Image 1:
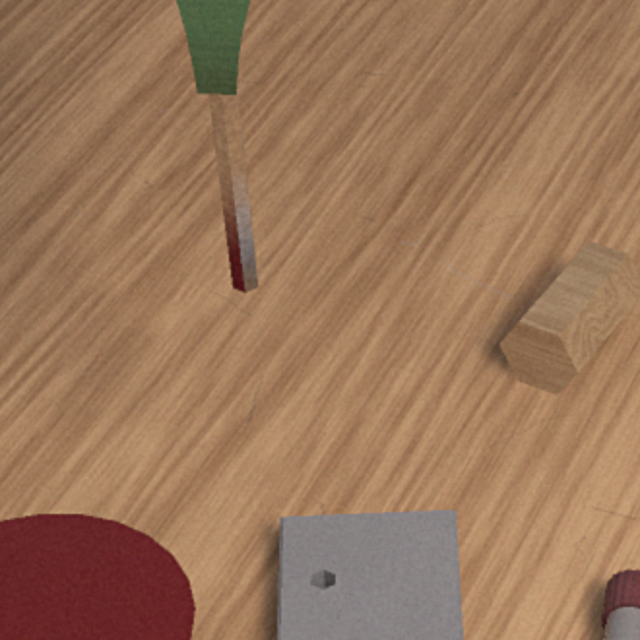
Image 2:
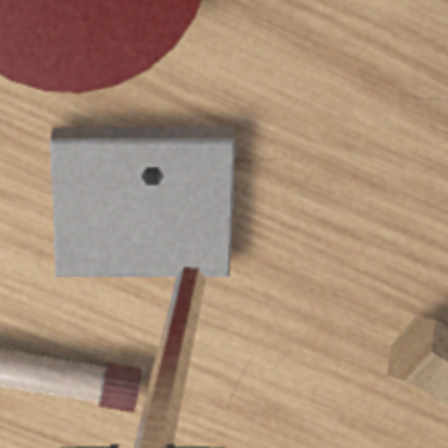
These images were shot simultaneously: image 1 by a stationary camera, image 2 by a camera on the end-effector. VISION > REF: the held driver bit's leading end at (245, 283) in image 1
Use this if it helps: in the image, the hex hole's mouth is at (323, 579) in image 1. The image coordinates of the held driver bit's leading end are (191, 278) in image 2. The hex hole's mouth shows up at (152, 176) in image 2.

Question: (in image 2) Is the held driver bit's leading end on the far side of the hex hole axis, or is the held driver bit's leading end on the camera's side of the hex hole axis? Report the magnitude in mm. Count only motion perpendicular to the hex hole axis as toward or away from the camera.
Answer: 10 mm to the camera's side

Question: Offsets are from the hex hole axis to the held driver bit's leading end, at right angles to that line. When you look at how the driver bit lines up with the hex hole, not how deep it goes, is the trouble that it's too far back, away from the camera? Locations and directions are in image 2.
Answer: No
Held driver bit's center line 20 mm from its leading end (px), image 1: (236, 207)
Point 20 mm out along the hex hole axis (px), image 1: (317, 511)
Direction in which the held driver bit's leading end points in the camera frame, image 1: [0.00, 0.63, 0.78]
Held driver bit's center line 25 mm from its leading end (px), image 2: (175, 348)
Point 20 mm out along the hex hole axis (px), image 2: (153, 208)
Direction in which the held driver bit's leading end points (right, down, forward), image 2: [0.14, -0.44, 0.89]
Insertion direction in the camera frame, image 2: [0.00, -0.44, 0.90]
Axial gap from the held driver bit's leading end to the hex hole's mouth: 74 mm
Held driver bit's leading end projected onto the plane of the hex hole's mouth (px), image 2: (179, 137)
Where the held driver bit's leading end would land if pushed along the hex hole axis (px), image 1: (275, 559)
